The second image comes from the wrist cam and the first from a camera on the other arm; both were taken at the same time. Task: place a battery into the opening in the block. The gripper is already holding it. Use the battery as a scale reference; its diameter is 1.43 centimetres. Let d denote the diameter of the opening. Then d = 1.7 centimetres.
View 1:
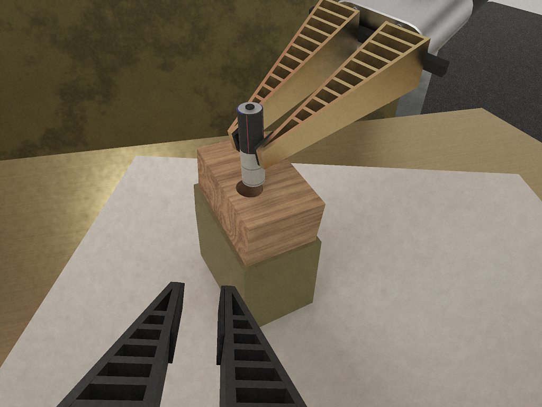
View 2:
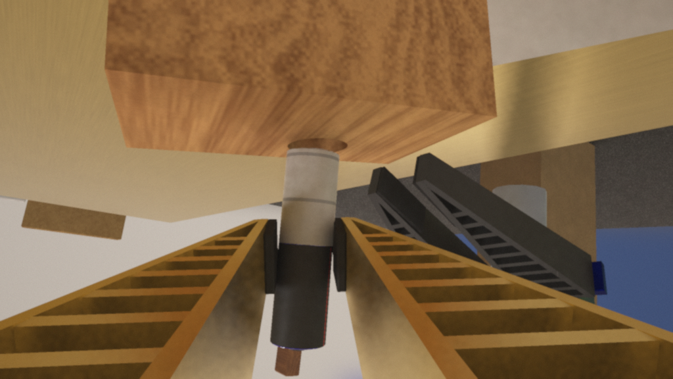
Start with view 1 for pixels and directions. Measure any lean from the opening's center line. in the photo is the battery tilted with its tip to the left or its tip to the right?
right
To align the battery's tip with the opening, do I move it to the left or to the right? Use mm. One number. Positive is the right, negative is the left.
-2.2
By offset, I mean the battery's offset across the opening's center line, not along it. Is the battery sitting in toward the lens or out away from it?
out
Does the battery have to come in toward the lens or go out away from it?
in
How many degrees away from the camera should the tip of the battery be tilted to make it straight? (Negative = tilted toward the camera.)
2°
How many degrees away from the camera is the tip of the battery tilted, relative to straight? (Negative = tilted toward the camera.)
-2°
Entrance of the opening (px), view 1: (249, 187)
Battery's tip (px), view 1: (253, 180)
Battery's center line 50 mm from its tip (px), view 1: (249, 107)
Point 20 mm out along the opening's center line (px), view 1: (251, 162)
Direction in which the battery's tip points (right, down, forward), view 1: [0.00, 0.73, 0.69]
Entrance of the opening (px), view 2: (317, 146)
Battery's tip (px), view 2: (313, 152)
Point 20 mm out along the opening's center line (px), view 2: (319, 217)
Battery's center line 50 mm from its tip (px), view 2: (297, 343)
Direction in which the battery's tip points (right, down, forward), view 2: [0.07, -0.99, 0.12]
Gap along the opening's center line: 3.0 mm
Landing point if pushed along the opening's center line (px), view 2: (313, 142)
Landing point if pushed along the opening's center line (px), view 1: (253, 183)
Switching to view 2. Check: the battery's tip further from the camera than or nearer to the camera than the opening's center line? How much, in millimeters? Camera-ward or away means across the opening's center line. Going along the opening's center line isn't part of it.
Nearer, 4.7 mm
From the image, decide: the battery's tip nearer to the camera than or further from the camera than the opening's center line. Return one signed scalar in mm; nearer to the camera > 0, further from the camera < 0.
4.7
